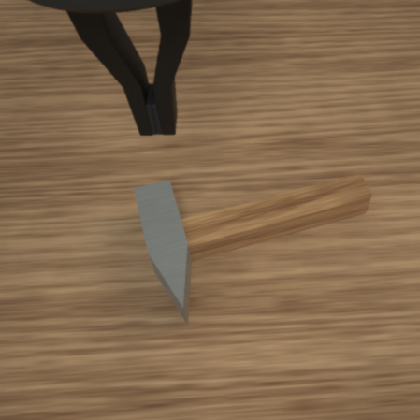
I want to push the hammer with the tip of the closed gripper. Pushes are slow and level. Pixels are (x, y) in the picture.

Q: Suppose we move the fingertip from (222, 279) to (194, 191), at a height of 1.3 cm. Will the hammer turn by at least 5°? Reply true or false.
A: true
